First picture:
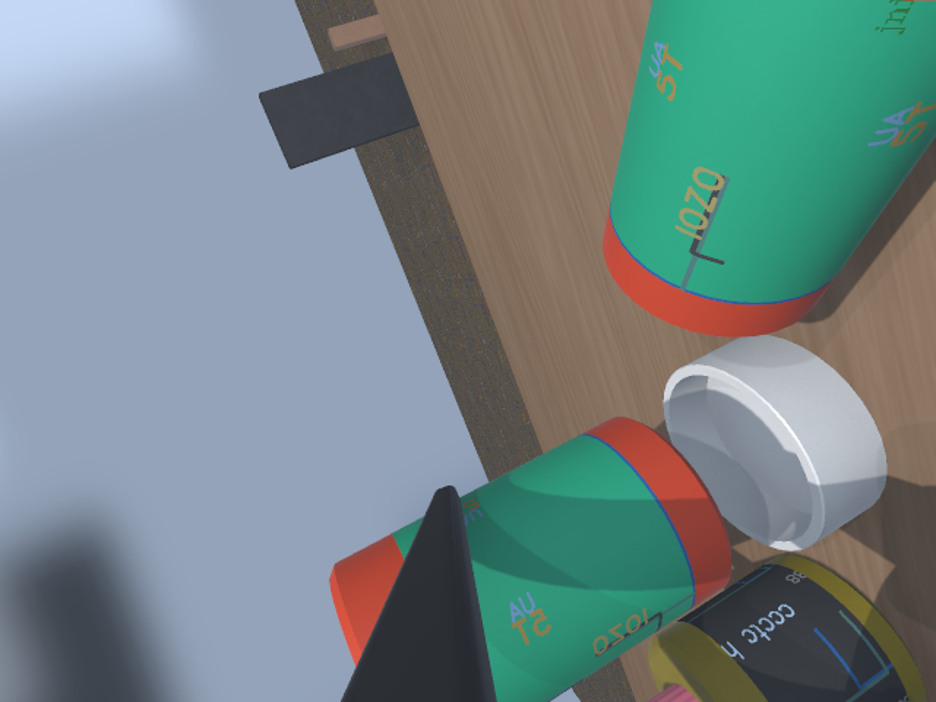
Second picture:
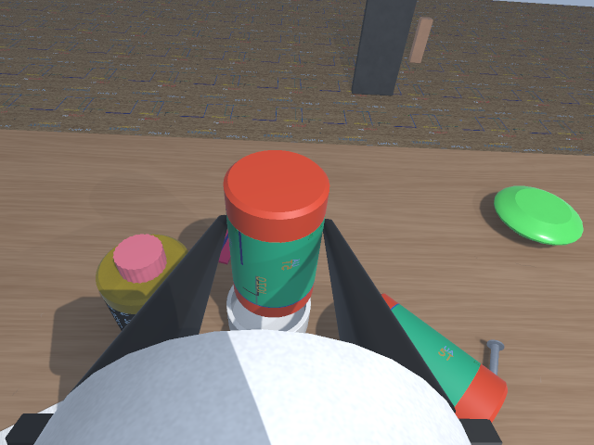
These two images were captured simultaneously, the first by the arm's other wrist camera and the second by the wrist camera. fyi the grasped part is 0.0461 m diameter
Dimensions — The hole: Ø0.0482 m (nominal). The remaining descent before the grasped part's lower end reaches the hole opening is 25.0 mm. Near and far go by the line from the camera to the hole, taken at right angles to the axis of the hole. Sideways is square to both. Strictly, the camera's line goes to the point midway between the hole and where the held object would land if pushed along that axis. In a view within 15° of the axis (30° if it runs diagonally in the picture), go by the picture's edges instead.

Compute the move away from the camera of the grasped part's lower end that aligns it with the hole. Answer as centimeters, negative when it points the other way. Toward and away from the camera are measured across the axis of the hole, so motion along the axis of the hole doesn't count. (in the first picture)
+0.55
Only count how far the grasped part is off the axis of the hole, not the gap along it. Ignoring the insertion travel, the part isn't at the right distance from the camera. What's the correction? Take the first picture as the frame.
Move it farther from the camera.
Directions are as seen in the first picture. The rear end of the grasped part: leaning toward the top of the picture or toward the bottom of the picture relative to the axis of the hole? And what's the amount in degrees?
0.1° down
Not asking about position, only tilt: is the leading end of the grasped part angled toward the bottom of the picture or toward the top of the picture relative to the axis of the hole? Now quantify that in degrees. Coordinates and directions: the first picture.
0.1° up
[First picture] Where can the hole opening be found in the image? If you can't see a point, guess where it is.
(731, 457)
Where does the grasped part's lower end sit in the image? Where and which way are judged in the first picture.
(664, 497)
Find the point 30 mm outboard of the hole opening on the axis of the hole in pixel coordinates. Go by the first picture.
(640, 510)
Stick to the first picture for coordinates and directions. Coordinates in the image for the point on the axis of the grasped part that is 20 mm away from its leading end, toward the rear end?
(598, 536)
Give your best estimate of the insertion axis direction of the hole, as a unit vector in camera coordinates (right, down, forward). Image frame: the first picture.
[0.88, -0.40, 0.24]
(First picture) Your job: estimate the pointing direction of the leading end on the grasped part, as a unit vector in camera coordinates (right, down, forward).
[0.88, -0.40, 0.25]
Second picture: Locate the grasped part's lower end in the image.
(273, 284)
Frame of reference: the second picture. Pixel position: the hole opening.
(268, 300)
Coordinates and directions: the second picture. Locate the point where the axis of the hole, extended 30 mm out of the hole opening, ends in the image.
(269, 272)
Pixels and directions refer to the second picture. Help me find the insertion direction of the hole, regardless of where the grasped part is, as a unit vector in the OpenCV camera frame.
[-0.06, 0.70, 0.71]
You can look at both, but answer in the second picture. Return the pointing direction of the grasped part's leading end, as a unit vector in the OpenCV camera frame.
[-0.06, 0.70, 0.71]
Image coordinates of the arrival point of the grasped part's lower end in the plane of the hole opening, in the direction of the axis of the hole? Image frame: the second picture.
(273, 307)
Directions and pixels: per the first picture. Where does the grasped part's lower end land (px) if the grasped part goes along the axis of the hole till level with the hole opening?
(742, 452)
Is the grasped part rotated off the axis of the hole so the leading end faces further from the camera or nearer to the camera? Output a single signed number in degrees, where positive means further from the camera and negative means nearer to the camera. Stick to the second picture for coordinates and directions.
+0.4
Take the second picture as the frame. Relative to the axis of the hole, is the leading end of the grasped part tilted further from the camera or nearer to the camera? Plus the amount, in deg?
0.4° further
